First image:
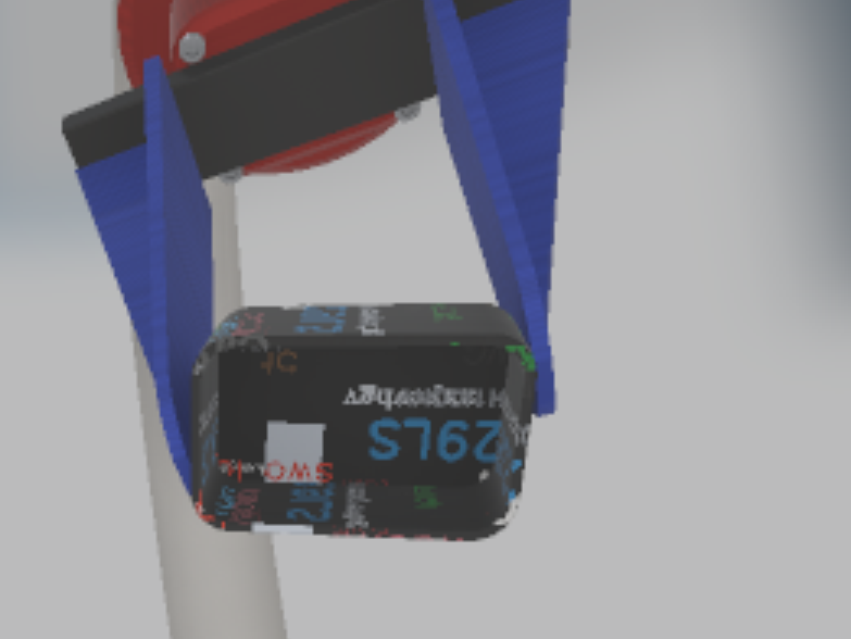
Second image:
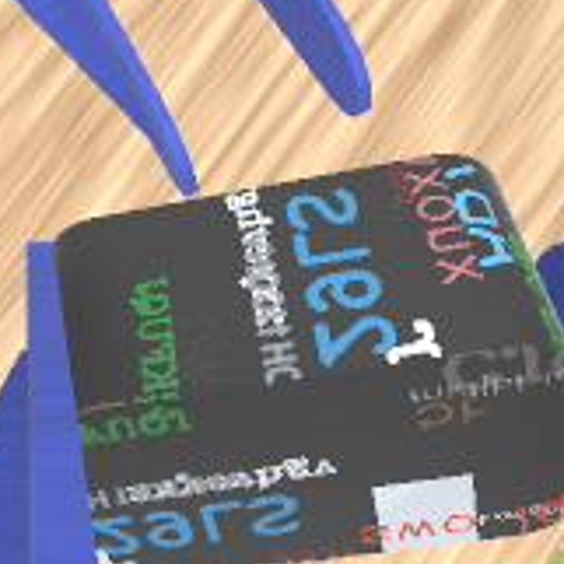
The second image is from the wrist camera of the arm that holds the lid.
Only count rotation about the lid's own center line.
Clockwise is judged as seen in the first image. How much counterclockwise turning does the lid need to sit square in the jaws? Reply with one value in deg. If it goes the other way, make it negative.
16
